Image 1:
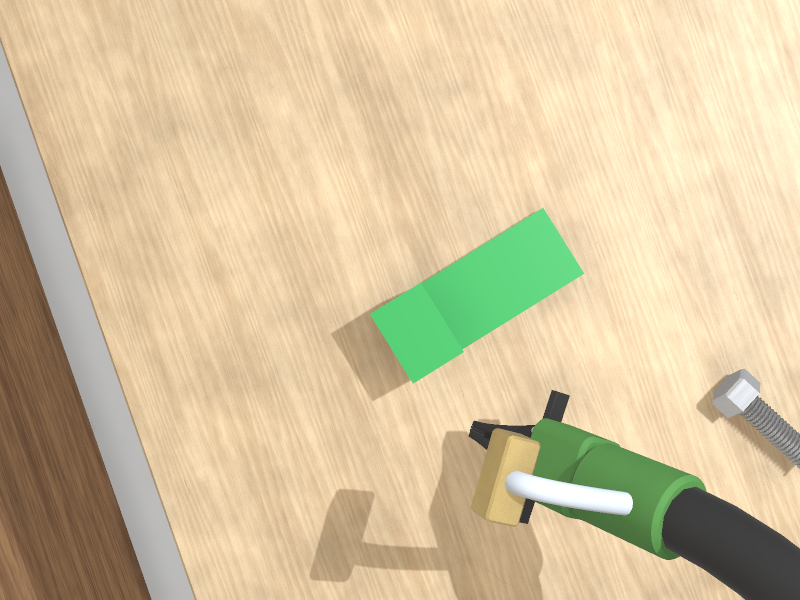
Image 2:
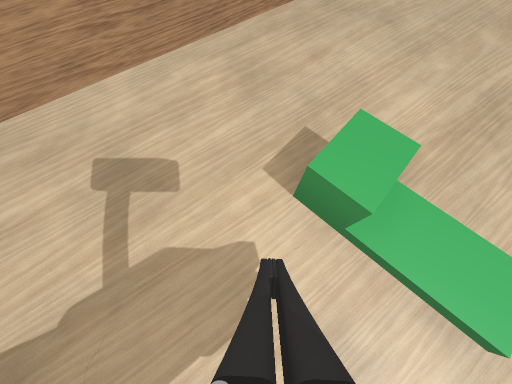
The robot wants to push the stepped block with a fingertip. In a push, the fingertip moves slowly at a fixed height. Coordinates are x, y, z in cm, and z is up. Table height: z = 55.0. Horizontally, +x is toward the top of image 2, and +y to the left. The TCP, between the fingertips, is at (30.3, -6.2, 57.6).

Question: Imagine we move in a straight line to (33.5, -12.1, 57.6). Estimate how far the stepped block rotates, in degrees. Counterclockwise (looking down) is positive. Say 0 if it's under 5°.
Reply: 0

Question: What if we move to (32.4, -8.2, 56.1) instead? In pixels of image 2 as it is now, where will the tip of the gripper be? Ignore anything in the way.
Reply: (298, 235)

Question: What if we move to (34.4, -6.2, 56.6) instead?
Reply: (268, 205)

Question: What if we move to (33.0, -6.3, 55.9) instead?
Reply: (269, 228)

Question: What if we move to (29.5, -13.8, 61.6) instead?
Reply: (474, 286)
